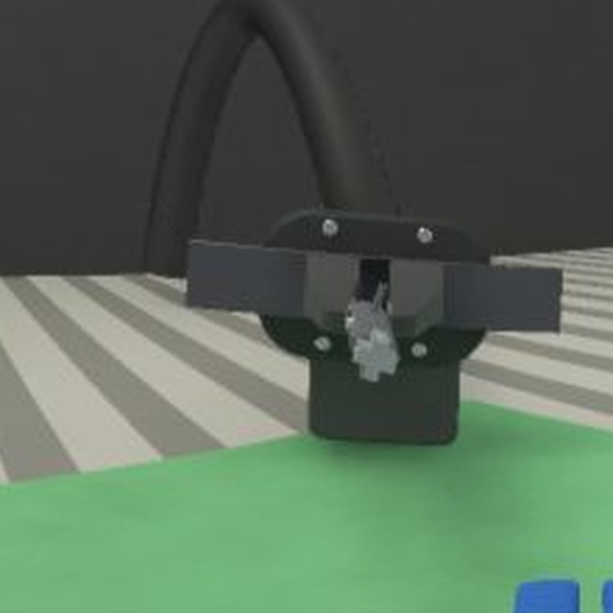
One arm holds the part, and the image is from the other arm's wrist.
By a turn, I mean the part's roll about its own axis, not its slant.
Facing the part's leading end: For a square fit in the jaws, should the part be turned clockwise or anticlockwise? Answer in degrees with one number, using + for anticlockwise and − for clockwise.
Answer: +16
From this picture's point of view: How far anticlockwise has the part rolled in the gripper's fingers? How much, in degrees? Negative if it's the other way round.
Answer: -16
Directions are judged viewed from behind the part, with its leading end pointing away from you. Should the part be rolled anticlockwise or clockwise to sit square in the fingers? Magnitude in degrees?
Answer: 16° clockwise
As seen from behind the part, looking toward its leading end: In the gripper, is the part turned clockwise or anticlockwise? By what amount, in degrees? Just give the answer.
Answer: 16° anticlockwise
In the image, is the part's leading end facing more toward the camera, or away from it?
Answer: toward
